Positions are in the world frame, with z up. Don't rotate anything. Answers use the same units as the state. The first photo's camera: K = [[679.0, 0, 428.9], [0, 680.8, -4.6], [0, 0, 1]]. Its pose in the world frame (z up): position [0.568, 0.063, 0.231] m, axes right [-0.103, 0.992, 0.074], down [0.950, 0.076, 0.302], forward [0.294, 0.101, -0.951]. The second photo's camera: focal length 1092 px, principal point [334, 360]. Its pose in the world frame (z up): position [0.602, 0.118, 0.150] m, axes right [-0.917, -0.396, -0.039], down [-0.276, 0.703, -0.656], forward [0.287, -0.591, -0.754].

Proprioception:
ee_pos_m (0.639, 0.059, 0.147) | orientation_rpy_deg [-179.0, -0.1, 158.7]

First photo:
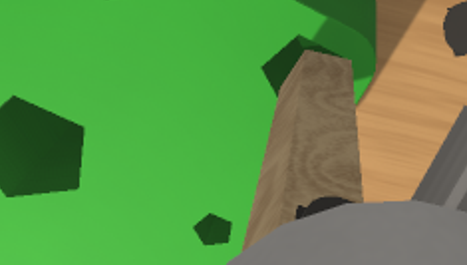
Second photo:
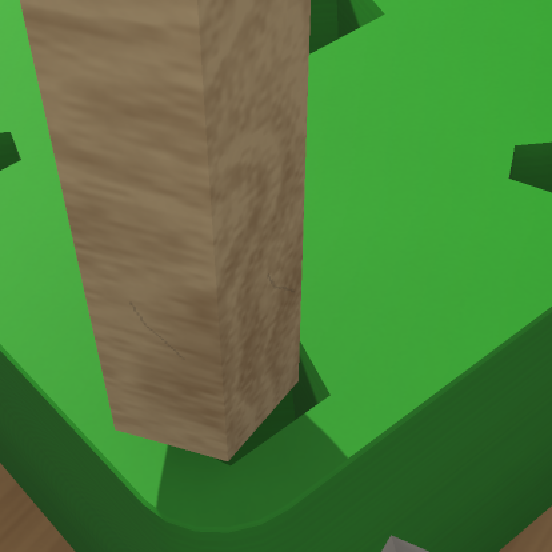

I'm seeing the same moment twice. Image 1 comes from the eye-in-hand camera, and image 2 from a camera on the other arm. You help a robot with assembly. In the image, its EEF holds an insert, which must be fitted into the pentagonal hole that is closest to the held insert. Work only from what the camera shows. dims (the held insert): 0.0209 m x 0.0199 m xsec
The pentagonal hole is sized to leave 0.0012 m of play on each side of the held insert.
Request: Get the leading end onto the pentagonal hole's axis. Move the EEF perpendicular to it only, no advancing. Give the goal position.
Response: (0.639, 0.054, 0.147)
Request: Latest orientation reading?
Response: [-179.0, -0.1, 158.7]
